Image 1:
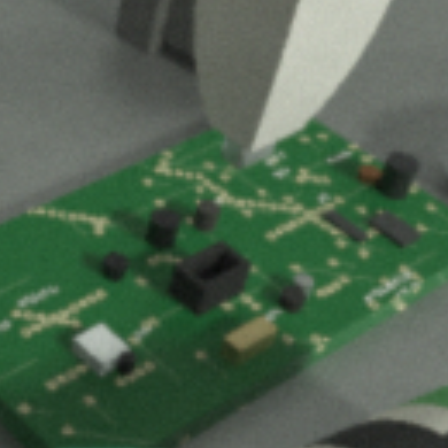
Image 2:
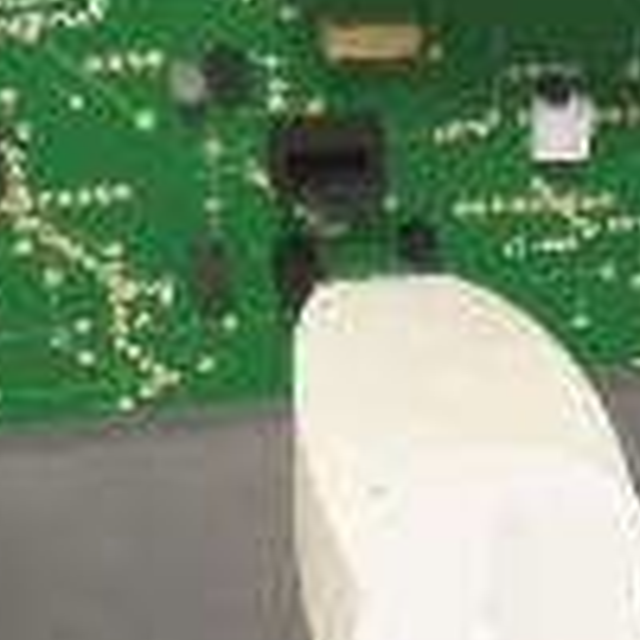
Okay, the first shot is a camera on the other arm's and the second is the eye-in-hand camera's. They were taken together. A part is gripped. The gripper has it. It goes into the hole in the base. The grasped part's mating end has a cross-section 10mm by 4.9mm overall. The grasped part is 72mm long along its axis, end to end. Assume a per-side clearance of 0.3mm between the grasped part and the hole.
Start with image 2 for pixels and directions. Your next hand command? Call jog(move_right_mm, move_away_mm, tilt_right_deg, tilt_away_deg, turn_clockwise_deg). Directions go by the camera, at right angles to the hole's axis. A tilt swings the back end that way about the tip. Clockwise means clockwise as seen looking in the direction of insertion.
jog(0.0, 0.0, 0, 0, 0)
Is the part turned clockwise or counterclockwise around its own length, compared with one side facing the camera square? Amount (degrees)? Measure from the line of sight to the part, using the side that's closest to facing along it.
17° clockwise
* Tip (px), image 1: (246, 155)
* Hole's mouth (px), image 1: (213, 264)
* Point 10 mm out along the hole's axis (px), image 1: (225, 224)
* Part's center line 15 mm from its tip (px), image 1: (266, 86)
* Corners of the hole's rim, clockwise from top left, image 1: (184, 265), (222, 246), (242, 262), (205, 282)
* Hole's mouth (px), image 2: (331, 171)
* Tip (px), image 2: (371, 286)
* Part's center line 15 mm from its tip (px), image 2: (399, 365)
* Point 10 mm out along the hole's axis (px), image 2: (345, 211)
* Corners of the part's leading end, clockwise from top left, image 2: (327, 272), (416, 264), (414, 301), (327, 309)
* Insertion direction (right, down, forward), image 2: [-0.25, -0.68, 0.69]
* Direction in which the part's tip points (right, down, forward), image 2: [-0.25, -0.68, 0.69]
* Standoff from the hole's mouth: 2.66 cm
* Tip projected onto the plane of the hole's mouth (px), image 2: (331, 171)
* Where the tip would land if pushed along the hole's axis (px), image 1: (213, 264)
